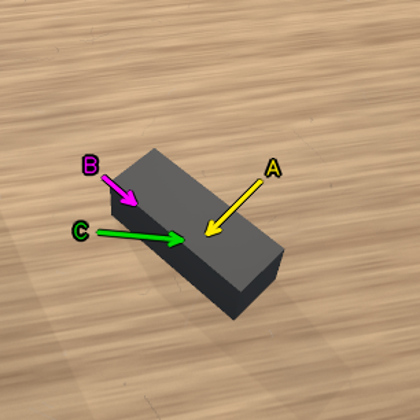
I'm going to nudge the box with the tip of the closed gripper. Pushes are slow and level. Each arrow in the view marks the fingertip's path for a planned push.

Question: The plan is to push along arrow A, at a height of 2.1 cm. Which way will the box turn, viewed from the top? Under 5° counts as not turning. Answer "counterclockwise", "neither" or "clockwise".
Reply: clockwise
